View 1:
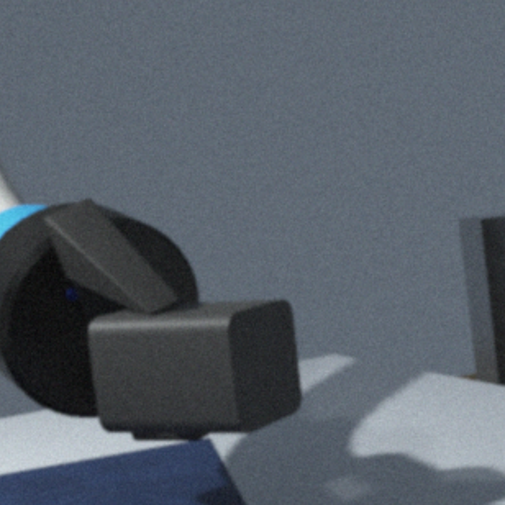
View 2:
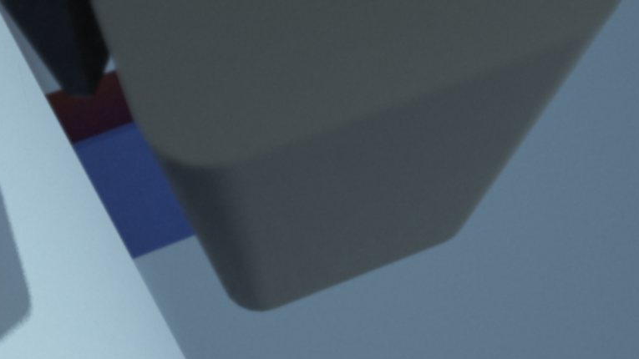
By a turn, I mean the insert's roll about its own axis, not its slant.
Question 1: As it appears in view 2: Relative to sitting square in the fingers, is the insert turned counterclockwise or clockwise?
Counterclockwise
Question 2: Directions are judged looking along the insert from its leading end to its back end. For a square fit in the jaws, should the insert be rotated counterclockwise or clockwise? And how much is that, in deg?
Counterclockwise, 22 degrees
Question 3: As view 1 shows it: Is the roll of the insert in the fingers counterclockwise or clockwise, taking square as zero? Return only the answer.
Clockwise
